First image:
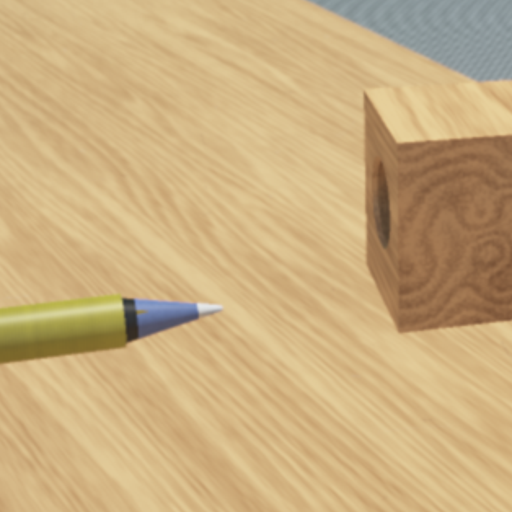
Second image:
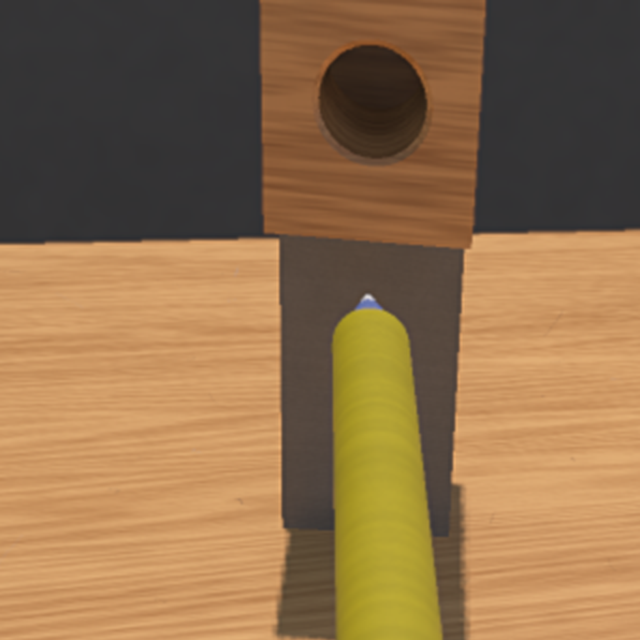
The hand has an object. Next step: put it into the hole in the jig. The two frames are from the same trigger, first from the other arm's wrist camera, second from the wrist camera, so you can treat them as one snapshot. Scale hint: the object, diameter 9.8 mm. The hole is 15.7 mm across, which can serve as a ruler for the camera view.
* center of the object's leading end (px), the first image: (222, 308)
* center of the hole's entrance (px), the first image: (380, 202)
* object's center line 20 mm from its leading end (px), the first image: (108, 322)
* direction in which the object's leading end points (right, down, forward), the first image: [0.93, -0.10, 0.36]
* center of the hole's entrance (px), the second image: (372, 104)
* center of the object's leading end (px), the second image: (367, 298)
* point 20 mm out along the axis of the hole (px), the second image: (369, 140)
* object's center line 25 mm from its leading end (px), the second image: (372, 367)
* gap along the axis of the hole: 29.8 mm
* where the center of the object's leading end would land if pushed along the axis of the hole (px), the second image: (372, 231)
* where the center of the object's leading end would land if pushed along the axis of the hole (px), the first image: (382, 291)

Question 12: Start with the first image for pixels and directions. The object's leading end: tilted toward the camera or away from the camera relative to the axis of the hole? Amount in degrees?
2.4° away

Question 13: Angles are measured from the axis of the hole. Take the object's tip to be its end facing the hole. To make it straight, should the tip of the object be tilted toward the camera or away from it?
The tip should be tilted 2.4° toward the camera.

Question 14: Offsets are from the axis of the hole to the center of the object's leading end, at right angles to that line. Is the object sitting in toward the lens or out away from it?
out

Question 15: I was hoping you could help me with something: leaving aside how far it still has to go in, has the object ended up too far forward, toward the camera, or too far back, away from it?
back

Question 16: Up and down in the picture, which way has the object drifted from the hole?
Down

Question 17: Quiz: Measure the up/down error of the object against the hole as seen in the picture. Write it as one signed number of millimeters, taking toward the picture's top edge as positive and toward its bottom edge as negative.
-16.8 mm

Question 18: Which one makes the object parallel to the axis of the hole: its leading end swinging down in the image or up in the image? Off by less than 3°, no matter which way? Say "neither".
neither
